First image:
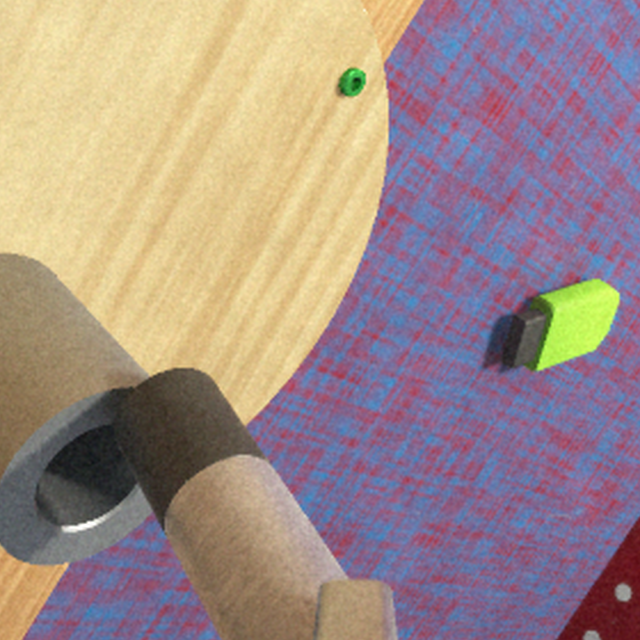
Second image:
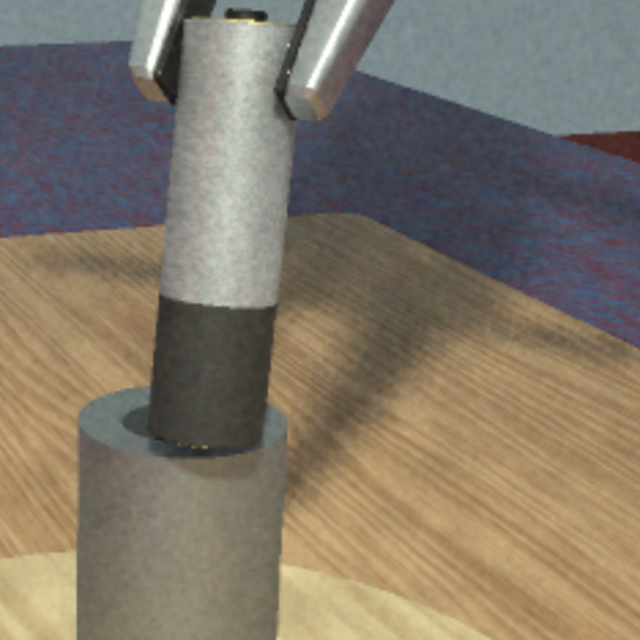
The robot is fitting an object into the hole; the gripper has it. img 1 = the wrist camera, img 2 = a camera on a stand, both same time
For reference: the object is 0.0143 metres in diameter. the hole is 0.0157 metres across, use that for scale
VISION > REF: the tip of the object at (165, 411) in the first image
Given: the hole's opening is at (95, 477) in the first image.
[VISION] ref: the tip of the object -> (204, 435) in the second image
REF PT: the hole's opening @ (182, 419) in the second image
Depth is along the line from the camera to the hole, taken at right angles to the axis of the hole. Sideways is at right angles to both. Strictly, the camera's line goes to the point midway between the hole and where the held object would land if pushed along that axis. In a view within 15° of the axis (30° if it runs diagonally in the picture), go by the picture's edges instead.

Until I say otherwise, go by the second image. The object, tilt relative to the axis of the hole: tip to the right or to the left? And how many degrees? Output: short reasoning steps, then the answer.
Tip at (204, 435)
50 mm back along its center line: (245, 21)
If it were straight, that would be at (217, 23)
The difference has a component of 28.5 px to the right
At about 8.73 px/mm, that's 28.5 / 8.73 = 3.3 mm
Its rear end leans asin(3.3 / 50) = 4° that way, so its tip points to the left
So: left, 4°
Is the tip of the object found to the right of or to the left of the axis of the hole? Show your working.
Tip at (204, 435), hole at (182, 419)
Gap along the axis ≈ 2.5 mm
Pushed straight in, it lands at (203, 454)
Its miss has a component of 22.5 px to the right
Scale that way ≈ 7.9 px/mm
Offset = 22.5 / 7.9 = 2.8 mm
So: right
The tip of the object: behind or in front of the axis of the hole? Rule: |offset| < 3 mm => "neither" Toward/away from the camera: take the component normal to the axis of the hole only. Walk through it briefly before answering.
The second image: tip at (204, 435), hole at (182, 419)
The first image: tip at (165, 411), hole at (95, 477)
Let g be the gap along the axis, d the offset away from the second image's camera, and s the offset to the right in the second image
s ≈ 2.9 mm
In the second image it looks -1.9 mm out along the axis: 0.94 g + 0.35 d = -1.9
In the first image it looks 11.6 mm across the axis (right is positive): -0.99 d - 0.12 s = 11.6
Solving: g = 2.5 mm, d = -12.1 mm
So: in front
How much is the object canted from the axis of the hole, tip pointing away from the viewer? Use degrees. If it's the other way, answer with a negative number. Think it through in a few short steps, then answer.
If it were straight, the object would be seen about 69° from end-on
It's seen about 77° from end-on
Its rear end leans 77 - 69 = 8° away from the viewer, so its tip points toward the viewer
So: -8
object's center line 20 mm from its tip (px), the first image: (232, 521)
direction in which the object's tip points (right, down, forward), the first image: [-0.48, -0.48, 0.73]
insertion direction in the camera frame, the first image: [-0.61, -0.44, 0.66]
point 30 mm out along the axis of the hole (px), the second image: (188, 194)
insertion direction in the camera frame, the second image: [0.00, 0.95, 0.32]
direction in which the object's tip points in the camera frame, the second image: [-0.08, 0.98, 0.20]
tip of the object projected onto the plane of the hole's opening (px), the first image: (156, 400)
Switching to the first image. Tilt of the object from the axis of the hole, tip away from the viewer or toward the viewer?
away
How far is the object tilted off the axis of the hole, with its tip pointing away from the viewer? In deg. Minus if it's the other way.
3
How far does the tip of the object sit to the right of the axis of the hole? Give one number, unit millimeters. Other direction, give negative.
11.8
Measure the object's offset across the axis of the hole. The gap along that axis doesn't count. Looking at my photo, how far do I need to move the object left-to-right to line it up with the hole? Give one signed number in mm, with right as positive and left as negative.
-11.8 mm
